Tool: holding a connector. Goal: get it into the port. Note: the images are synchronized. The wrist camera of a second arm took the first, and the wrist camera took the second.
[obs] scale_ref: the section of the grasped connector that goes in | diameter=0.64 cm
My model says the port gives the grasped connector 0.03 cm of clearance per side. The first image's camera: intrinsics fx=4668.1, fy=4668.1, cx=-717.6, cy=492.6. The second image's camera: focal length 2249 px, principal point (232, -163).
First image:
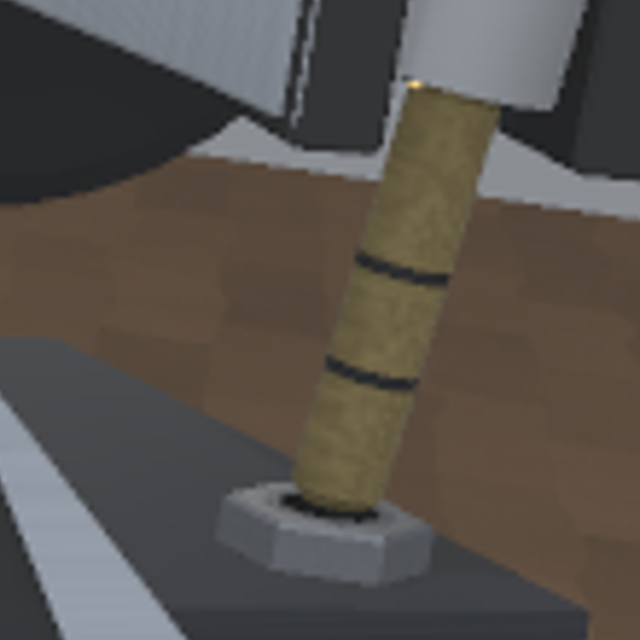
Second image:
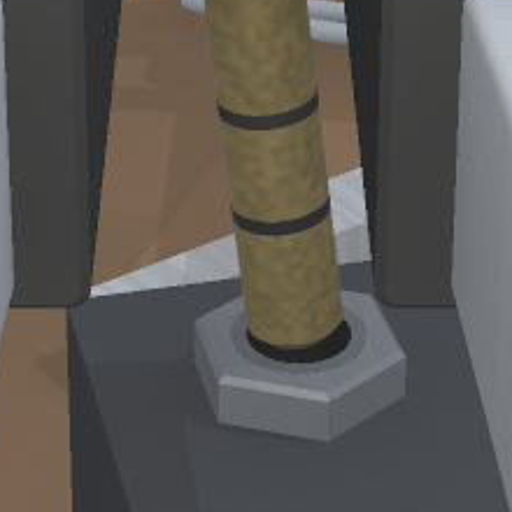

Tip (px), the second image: (296, 329)
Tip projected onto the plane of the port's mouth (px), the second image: (296, 335)
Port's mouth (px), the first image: (329, 508)
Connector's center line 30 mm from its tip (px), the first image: (458, 82)
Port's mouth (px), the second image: (298, 333)
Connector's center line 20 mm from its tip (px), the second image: (262, 56)
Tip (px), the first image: (331, 502)

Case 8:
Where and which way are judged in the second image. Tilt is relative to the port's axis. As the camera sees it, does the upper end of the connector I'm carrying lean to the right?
No

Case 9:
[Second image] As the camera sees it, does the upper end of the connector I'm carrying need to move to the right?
Yes
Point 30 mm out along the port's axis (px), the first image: (405, 80)
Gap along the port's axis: 0.4 mm
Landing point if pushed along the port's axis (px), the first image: (330, 508)
